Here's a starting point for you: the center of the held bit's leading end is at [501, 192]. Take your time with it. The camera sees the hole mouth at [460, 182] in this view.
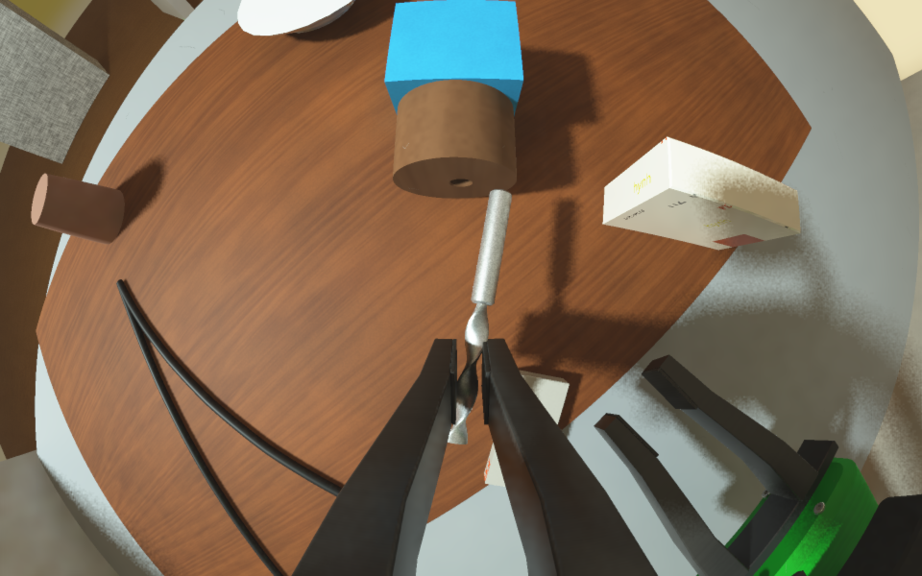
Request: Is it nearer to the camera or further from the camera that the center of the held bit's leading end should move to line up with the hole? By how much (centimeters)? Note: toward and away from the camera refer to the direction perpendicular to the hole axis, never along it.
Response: 1.13 cm further
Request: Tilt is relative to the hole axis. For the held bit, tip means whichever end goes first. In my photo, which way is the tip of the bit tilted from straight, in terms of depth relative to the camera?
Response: Away from the camera
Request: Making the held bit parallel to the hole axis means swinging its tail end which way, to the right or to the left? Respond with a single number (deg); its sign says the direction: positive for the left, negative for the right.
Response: -10
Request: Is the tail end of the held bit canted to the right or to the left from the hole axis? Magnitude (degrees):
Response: 10 deg left
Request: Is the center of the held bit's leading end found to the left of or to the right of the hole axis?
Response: right
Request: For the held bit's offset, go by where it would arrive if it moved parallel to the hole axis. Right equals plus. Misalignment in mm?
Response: 13.6 mm
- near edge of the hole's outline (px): [460, 179]
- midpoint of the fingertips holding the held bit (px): [469, 363]
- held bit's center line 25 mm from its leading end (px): [488, 269]
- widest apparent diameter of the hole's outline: 21 px
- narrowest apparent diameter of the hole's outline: 7 px
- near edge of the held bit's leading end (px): [501, 189]
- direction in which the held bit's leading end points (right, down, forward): [0.18, -0.98, 0.10]
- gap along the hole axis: 0.72 cm
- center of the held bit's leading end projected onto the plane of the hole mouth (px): [500, 171]
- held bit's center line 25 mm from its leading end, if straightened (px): [502, 270]
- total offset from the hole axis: 1.77 cm
